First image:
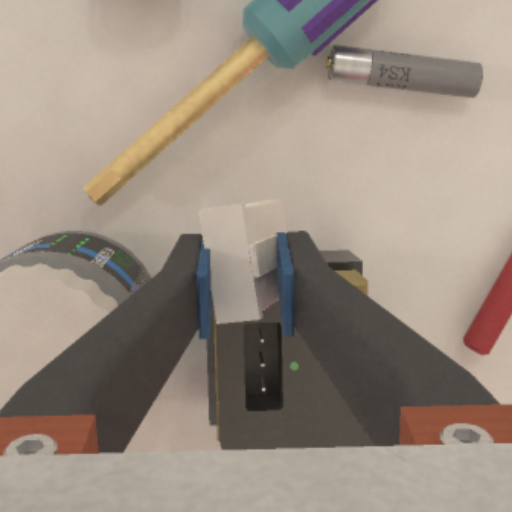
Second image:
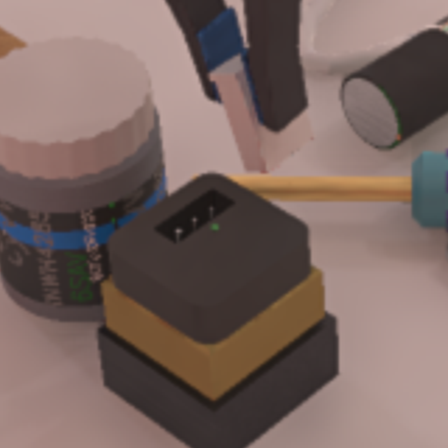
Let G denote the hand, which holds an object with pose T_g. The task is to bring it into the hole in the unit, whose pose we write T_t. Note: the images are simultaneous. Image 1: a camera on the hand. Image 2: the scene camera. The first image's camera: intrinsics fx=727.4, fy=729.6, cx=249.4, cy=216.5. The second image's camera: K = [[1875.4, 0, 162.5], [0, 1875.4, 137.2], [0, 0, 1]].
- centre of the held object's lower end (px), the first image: (271, 245)
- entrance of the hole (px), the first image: (263, 367)
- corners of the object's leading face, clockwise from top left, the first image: (247, 203), (281, 198), (296, 288), (261, 292)
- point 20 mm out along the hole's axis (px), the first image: (270, 396)
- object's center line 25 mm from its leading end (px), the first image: (235, 261)
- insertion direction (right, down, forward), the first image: [-0.06, -0.11, 0.99]
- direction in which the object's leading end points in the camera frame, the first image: [0.31, -0.09, 0.95]
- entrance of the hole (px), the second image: (194, 215)
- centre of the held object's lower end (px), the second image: (280, 154)
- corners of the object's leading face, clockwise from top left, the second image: (244, 172), (291, 135), (316, 136), (268, 173)
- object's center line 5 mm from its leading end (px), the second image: (274, 137)
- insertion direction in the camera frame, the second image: [0.08, 0.78, 0.61]
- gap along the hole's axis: 3.3 mm
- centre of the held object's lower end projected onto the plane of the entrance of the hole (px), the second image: (281, 164)
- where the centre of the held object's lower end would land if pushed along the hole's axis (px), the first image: (270, 243)
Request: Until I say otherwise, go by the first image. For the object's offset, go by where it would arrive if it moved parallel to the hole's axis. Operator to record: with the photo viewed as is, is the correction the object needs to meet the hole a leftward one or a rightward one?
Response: Leftward
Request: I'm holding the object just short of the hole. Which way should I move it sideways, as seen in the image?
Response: Left.
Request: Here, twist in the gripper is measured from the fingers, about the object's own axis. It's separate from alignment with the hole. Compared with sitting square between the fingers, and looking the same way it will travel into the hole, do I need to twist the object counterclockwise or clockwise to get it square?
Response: clockwise
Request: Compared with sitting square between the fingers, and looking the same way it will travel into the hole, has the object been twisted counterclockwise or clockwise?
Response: counterclockwise
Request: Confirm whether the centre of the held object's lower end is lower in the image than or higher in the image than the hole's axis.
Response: higher
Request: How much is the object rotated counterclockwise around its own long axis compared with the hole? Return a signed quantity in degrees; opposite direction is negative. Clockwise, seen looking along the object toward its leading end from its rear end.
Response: 8
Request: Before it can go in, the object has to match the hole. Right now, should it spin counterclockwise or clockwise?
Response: clockwise
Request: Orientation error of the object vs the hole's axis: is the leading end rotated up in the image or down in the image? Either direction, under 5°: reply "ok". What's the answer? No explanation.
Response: ok
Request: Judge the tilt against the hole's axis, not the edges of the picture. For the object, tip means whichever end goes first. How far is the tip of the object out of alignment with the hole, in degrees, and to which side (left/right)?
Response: 21 degrees, right
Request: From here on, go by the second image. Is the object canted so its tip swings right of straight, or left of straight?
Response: Right
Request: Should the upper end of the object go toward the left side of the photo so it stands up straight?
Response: No
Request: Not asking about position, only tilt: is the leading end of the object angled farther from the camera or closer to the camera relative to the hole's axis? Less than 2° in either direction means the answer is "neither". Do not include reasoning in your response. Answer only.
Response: closer
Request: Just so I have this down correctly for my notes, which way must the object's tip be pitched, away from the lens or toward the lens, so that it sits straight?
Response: Away
